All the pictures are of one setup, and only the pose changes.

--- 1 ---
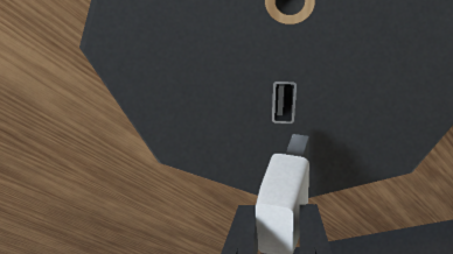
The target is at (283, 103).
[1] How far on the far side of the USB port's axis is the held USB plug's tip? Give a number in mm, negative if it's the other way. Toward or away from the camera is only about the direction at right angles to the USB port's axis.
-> 9
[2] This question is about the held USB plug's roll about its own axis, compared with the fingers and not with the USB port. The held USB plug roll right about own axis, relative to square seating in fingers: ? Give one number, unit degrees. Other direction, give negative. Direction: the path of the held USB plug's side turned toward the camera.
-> 1
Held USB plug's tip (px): (300, 152)
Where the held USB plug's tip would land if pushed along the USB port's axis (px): (300, 129)
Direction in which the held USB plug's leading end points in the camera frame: [0.22, -0.72, 0.66]

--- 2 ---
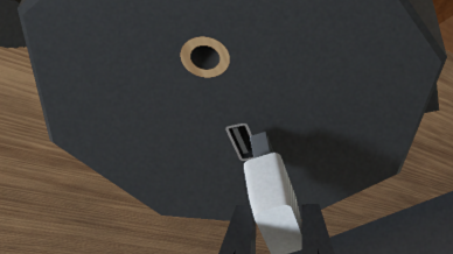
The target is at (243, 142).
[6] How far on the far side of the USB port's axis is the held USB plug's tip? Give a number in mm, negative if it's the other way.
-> -2
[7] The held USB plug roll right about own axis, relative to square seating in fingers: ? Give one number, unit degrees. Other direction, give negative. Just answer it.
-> -13
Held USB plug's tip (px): (264, 149)
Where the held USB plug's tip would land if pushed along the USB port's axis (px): (264, 139)
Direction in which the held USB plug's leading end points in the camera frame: [-0.16, -0.74, 0.65]

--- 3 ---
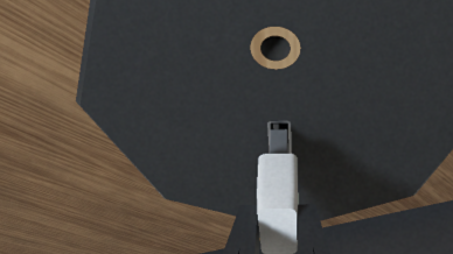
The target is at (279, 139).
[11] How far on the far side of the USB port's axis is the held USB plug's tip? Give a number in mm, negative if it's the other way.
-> 0
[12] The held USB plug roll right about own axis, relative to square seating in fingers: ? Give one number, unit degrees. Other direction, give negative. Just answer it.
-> 0
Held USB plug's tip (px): (279, 145)
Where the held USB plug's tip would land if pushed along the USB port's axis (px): (279, 139)
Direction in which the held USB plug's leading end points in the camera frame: [0.01, -0.78, 0.63]

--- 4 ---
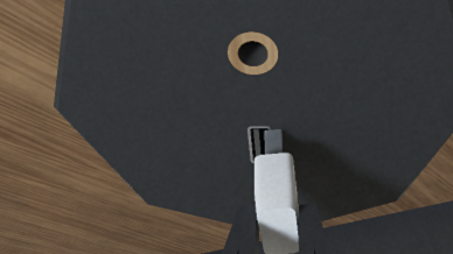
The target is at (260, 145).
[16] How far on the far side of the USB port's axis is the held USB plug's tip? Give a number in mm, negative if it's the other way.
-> 0
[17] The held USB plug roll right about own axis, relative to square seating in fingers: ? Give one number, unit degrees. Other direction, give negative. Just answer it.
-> -3
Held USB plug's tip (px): (275, 145)
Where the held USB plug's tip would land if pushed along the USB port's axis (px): (275, 145)
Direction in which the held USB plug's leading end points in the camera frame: [-0.04, -0.78, 0.63]

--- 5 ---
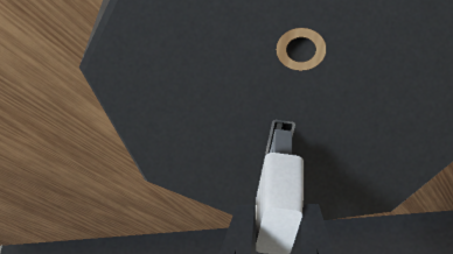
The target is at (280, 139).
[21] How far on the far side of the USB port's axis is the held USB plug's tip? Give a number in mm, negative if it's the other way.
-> 0
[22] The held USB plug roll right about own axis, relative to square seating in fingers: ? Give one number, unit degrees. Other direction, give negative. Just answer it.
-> 12
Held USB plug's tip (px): (279, 146)
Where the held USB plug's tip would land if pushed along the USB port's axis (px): (280, 139)
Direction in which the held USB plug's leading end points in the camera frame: [0.01, -0.78, 0.63]

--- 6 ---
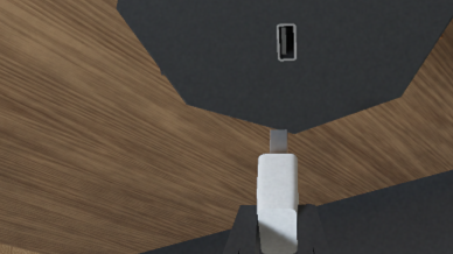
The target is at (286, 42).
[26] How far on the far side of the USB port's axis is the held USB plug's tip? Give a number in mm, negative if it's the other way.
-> -1
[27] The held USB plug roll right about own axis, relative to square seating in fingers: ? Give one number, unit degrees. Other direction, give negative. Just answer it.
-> 0
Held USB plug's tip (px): (279, 145)
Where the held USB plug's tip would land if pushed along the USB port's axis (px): (277, 39)
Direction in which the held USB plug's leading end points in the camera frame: [0.01, -0.78, 0.63]

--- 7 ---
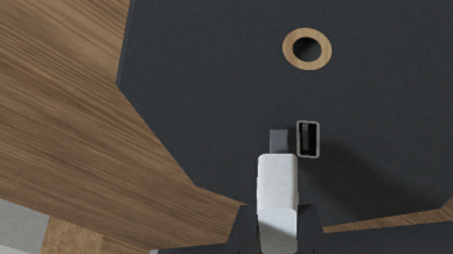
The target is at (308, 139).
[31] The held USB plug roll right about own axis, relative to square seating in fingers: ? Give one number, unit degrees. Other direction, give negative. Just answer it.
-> 0
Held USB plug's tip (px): (279, 145)
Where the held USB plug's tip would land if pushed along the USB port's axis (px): (282, 134)
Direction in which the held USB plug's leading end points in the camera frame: [0.01, -0.78, 0.63]

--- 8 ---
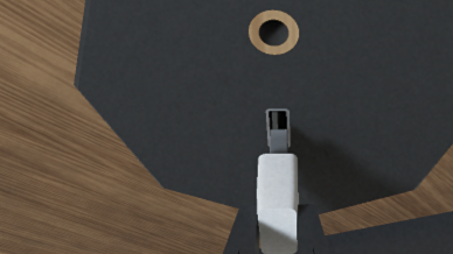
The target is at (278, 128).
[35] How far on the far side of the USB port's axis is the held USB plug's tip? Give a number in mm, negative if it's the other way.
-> 3
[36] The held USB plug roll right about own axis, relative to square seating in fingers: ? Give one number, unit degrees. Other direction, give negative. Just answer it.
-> 0
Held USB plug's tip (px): (279, 145)
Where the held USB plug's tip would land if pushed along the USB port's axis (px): (280, 137)
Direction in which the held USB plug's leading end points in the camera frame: [0.01, -0.78, 0.63]
